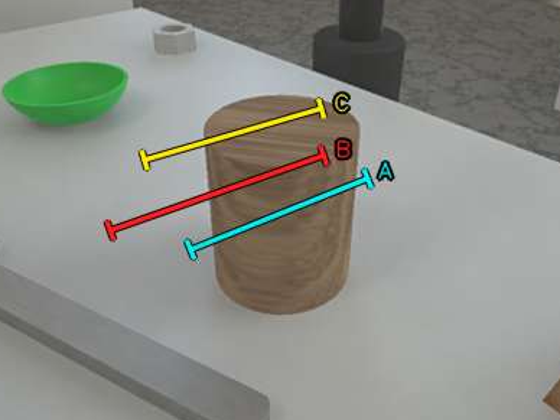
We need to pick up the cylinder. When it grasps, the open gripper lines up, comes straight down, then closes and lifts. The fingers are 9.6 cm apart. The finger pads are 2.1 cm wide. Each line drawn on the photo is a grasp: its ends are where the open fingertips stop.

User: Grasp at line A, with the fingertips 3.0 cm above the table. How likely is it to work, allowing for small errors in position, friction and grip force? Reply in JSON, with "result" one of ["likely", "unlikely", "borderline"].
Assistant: {"result": "likely"}
